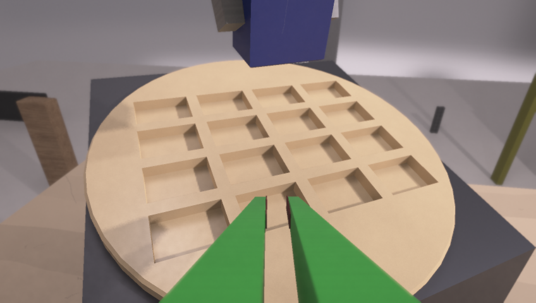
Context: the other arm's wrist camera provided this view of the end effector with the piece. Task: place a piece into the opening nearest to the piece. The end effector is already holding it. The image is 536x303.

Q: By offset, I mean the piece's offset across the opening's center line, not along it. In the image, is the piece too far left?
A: No
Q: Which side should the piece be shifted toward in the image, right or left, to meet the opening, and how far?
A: Left, 4.9 mm
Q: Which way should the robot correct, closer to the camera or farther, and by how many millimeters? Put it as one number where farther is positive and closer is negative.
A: +2.3 mm
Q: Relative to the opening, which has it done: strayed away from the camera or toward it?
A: toward
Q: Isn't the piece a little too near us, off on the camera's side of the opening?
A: Yes
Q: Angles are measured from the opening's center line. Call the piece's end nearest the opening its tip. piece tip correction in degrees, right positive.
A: -3.7
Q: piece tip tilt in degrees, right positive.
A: 3.7
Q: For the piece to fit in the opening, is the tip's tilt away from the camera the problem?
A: No
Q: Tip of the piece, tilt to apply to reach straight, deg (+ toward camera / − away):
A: -3.6°
